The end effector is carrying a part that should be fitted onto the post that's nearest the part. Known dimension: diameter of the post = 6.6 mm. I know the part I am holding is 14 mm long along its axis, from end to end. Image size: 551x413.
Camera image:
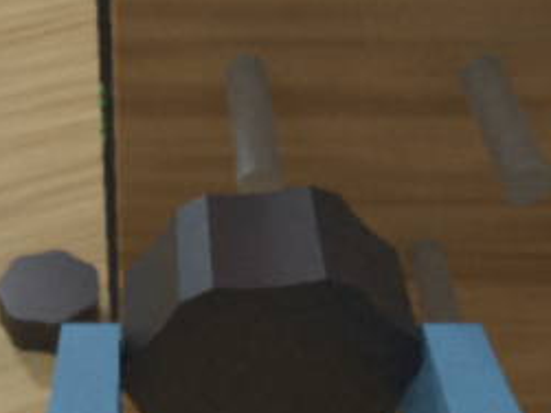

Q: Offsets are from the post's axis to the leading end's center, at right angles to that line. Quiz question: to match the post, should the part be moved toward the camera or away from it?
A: Away from it

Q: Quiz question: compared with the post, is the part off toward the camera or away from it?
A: Toward it

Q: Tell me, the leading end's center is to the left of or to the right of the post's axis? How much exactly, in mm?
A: 1.9 mm left

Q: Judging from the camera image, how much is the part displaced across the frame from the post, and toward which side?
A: 1.9 mm toward the left
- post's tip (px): (261, 187)
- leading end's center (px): (259, 292)
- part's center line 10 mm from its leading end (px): (266, 358)
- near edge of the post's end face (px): (258, 168)
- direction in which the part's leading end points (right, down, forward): [0.00, -0.78, 0.63]
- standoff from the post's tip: 31.9 mm
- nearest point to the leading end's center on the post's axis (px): (282, 352)
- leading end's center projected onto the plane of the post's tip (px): (239, 127)
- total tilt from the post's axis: 0 degrees
